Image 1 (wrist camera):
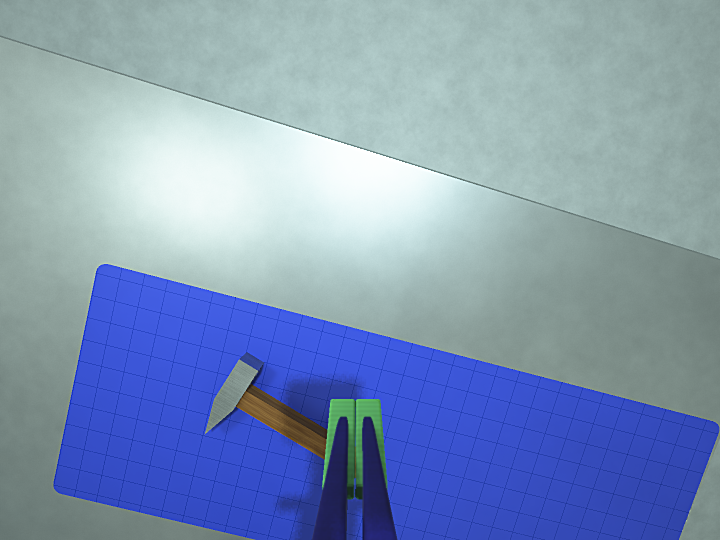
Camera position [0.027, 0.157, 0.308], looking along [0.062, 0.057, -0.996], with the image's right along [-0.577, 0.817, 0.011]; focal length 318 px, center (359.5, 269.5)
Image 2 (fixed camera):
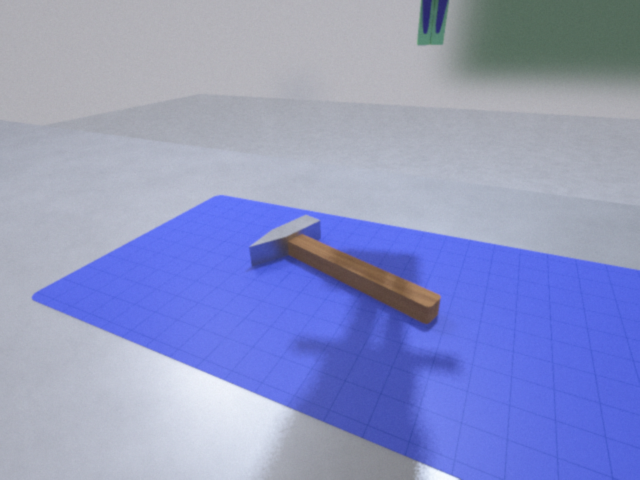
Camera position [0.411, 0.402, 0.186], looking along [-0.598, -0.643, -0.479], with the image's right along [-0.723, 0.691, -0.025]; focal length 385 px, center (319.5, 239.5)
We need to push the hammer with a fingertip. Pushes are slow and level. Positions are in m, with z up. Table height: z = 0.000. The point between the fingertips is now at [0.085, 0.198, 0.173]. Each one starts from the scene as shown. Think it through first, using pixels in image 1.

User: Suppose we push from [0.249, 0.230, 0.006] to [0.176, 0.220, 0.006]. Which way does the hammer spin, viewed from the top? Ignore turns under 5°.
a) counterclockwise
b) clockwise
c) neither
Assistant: Center of mass: [242, 393]
Path: [287, 467] to [321, 404]
Looking along the push, its line passes 0.073 m right of the center of mass.
Pushing on the right turns it counterclockwise.
Answer: a

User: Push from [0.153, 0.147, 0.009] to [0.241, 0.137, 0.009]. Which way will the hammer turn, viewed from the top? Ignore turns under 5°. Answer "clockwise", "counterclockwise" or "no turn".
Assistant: Center of mass: [242, 393]
Path: [271, 344] to [212, 410]
Looking along the push, its line passes 0.010 m right of the center of mass.
Pushing on the right turns it counterclockwise.
Answer: counterclockwise

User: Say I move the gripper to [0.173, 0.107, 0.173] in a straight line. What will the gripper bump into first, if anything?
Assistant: Path of the gripper's tip: [355, 405] to [71, 448]
Height above the table: 0.173 m to 0.173 m
Nothing is in the way.
Answer: Nothing
